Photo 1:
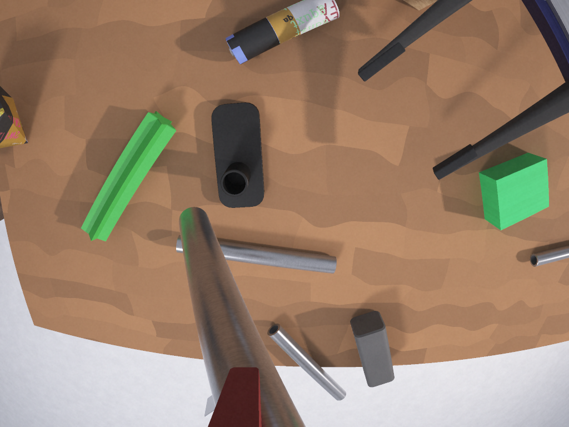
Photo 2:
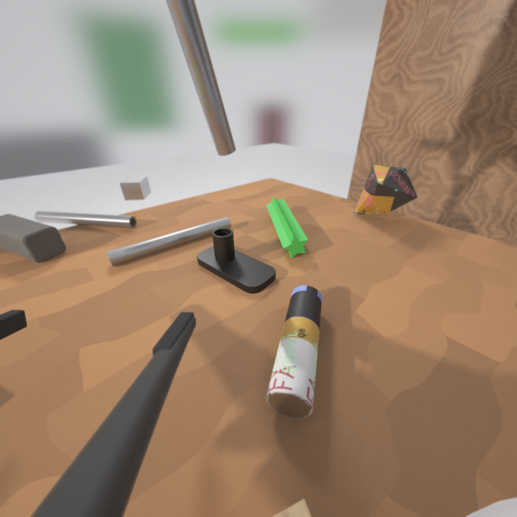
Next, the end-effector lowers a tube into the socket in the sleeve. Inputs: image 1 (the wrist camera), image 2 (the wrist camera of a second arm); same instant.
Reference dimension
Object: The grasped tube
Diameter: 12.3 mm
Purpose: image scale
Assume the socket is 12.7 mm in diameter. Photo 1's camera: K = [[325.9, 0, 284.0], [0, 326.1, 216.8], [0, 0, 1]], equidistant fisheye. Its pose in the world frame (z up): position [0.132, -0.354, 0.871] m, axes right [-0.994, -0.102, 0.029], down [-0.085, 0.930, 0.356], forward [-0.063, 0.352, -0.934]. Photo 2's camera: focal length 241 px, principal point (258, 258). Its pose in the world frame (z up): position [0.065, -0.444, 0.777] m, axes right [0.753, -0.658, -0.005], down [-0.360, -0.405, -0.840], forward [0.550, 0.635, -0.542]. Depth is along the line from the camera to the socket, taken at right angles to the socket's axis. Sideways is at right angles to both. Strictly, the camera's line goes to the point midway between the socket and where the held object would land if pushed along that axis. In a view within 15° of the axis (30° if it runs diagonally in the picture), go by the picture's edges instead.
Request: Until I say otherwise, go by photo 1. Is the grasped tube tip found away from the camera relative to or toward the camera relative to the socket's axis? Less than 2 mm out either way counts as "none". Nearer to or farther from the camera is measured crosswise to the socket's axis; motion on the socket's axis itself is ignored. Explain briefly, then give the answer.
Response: Photo 1: tip at (193, 221), socket at (234, 183)
Photo 2: tip at (226, 151), socket at (222, 232)
Let g be the gap along the axis, d the offset away from photo 1's camera, and s the offset to the right in photo 1
s ≈ -8.2 mm
In photo 1 it looks 20.6 mm out along the axis: 0.28 g + 0.96 d + 0.08 s = 20.6
In photo 2 it looks 51.7 mm out along the axis: 0.9 g + 0.44 d - 0.05 s = 51.7
Solving: g = 53.8 mm, d = 6.4 mm
Final answer: Away
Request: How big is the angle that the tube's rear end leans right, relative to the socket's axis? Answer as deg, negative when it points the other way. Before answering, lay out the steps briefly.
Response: Tip at (193, 221)
50 mm back along its center line: (211, 283)
If it were straight, that would be at (153, 290)
The difference has a component of 49.1 px right
At about 3.74 px/mm, that's 49.1 / 3.74 = 13.1 mm
Its rear end leans asin(13.1 / 50) = 15° that way, so its tip points left
Final answer: 15
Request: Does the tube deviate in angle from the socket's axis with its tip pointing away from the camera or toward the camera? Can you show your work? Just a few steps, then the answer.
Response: Tip at (193, 221)
50 mm back along its center line: (211, 283)
If it were straight, that would be at (153, 290)
The difference has a component of 26.3 px toward the camera
At about 2.96 px/mm, that's 26.3 / 2.96 = 8.9 mm
Its rear end leans asin(8.9 / 50) = 10° that way, so its tip points away from the camera
Final answer: Away
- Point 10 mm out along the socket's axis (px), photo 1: (231, 188)
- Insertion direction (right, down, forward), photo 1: [-0.03, -0.36, 0.93]
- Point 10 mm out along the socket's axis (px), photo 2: (221, 219)
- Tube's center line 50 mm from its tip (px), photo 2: (196, 52)
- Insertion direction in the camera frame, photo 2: [0.01, 0.84, 0.54]
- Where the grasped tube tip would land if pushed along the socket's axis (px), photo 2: (232, 227)
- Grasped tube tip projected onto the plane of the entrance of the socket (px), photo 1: (216, 185)
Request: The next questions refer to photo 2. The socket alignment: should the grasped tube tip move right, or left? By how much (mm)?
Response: Left, 7.3 mm
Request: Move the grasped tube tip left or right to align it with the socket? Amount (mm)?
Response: Left, 7.3 mm
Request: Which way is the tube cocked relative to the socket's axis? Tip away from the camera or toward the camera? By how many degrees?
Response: Away, 13°
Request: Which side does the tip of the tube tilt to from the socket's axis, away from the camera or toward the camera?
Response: Away
